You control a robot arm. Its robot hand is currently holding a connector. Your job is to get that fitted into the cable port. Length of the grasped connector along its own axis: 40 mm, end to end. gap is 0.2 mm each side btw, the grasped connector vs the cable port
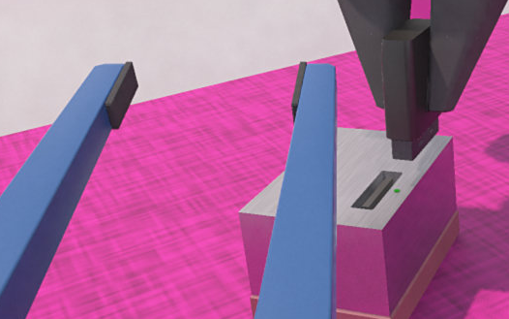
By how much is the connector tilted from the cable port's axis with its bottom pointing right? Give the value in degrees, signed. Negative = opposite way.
-0.9

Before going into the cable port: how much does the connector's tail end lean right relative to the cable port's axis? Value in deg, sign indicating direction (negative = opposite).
0.9

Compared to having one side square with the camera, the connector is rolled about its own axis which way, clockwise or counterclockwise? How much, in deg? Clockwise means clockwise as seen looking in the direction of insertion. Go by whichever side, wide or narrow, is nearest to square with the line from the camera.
21.0° clockwise

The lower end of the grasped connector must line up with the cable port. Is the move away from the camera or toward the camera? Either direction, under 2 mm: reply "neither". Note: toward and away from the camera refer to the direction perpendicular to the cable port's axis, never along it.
Toward

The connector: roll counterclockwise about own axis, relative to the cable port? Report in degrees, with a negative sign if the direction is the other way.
0.0

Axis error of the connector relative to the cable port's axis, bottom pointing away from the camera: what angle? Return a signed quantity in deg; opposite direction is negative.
-0.8

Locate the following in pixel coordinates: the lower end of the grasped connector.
[416, 144]

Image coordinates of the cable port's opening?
[377, 189]

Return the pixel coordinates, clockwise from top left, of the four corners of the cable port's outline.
[382, 170], [403, 172], [373, 210], [349, 207]

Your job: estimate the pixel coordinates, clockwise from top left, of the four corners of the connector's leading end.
[419, 129], [439, 130], [413, 161], [391, 159]

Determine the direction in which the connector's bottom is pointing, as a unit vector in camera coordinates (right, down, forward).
[0.05, 0.94, 0.33]

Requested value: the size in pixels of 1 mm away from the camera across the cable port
1.4

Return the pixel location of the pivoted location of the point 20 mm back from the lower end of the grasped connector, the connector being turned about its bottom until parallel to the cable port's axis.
[412, 89]

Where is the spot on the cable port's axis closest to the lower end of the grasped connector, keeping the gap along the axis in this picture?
[375, 161]

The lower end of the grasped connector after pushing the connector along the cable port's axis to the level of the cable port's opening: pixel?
[418, 171]

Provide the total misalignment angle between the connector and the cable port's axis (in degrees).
1.3
